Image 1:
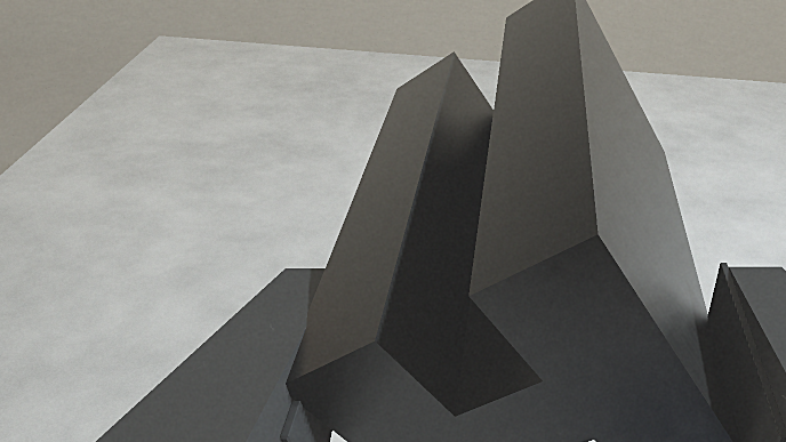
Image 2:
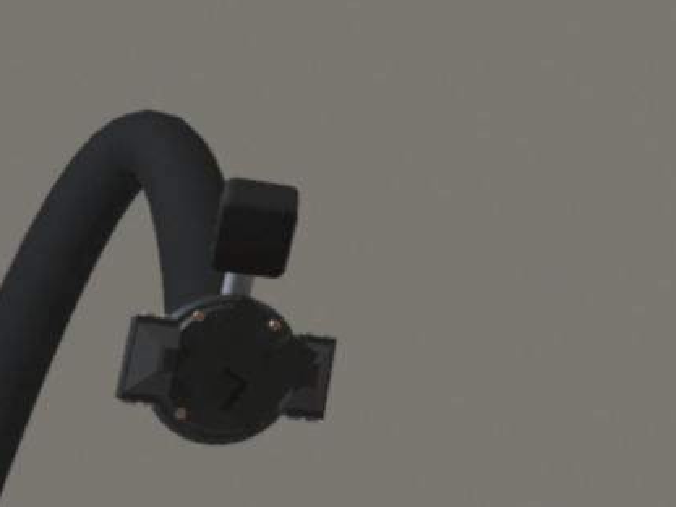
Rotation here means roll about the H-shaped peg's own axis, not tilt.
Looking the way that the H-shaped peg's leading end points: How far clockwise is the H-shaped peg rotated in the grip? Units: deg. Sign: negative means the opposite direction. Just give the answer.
-31

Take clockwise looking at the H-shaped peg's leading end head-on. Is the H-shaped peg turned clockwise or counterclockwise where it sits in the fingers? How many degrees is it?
31° clockwise
